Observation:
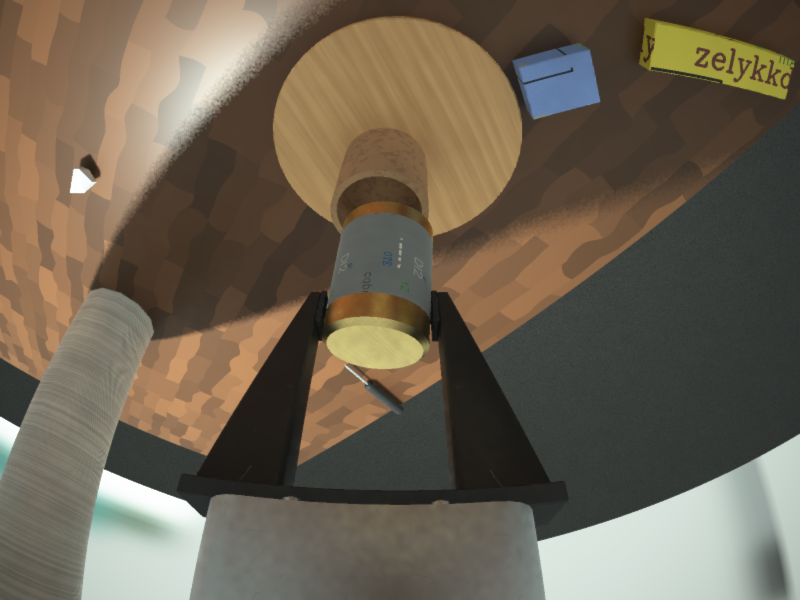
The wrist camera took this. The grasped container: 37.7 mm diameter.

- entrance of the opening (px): (379, 213)
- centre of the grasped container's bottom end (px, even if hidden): (388, 230)
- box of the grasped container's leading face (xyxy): [348, 201, 428, 255]
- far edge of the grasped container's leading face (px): (385, 255)
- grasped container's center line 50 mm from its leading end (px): (376, 336)
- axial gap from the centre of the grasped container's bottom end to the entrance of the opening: 16.9 mm
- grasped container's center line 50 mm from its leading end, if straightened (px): (381, 321)
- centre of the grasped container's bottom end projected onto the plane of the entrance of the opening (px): (390, 208)

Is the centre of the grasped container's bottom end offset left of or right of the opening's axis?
right

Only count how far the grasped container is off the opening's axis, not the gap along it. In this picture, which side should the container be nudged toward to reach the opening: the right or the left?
It should be nudged toward the left.

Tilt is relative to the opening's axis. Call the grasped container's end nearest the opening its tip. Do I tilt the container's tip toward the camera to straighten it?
No.

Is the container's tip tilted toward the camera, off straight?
Yes.

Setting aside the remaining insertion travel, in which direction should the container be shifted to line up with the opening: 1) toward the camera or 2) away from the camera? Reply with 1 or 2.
2
